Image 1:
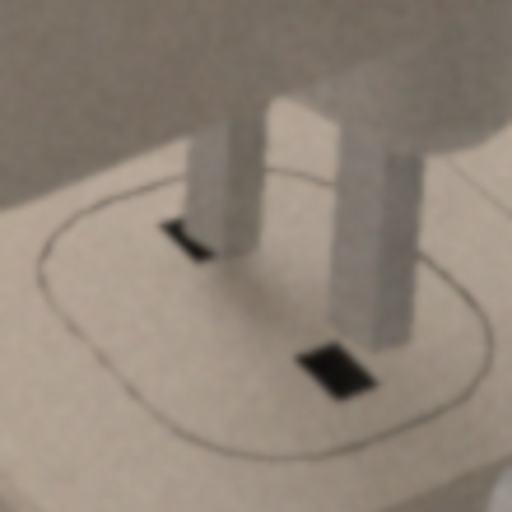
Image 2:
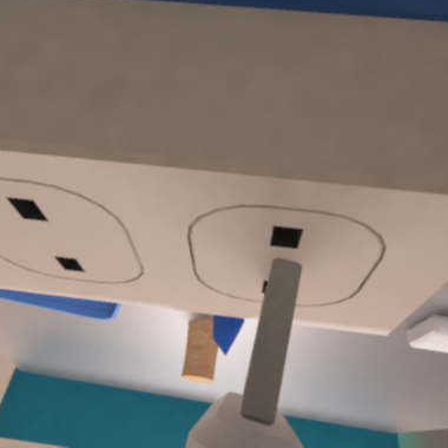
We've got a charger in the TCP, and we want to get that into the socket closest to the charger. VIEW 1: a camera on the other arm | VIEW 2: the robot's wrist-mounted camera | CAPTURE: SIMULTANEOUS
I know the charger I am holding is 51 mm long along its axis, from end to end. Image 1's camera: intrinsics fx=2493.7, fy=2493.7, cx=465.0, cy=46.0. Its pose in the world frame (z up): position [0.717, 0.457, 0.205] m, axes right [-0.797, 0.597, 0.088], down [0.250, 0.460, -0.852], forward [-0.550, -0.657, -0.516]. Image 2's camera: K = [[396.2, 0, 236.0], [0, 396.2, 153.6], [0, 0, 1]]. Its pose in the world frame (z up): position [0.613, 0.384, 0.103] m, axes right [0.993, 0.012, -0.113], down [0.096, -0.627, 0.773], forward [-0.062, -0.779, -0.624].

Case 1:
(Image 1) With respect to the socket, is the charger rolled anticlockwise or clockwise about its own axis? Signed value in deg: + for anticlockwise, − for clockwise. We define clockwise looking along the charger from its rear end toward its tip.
0
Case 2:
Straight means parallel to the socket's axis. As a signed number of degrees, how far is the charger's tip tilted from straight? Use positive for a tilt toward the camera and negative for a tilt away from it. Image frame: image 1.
+14°
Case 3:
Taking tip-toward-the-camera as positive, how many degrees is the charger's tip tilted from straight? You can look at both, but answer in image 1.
14 degrees
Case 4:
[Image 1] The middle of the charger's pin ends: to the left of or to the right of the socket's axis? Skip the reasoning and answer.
Right
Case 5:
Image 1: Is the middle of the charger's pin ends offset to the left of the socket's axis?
No
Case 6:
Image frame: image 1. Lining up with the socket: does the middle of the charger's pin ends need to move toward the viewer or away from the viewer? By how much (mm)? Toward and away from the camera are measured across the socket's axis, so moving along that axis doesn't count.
Away, 3.2 mm
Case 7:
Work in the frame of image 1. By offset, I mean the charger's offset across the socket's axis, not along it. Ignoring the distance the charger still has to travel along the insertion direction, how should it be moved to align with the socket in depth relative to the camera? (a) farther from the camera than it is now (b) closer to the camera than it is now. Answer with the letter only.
a
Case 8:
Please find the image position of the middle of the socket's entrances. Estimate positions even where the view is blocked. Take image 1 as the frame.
[264, 301]
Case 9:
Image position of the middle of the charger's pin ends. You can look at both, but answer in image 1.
[292, 289]
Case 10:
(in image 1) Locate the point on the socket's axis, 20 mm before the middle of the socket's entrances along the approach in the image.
[276, 107]
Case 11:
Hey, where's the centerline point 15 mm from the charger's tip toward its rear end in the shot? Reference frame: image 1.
[302, 122]
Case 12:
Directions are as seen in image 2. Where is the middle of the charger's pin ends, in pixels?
[280, 278]
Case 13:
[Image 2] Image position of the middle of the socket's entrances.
[279, 266]
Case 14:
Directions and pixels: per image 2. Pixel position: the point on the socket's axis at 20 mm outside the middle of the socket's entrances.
[273, 393]
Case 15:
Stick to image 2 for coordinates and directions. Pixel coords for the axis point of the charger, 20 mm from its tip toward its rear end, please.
[252, 417]
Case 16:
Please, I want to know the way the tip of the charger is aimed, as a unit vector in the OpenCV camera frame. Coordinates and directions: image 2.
[0.25, -0.86, 0.44]
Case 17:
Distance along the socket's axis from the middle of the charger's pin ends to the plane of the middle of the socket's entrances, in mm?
3.9 mm
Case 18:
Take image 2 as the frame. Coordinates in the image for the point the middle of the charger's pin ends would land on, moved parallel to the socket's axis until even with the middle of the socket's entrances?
[281, 256]
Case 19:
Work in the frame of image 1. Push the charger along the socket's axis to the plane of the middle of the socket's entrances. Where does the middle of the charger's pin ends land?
[289, 326]
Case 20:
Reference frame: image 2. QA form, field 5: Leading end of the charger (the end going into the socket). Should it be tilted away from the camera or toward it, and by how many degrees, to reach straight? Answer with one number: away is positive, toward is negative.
11°
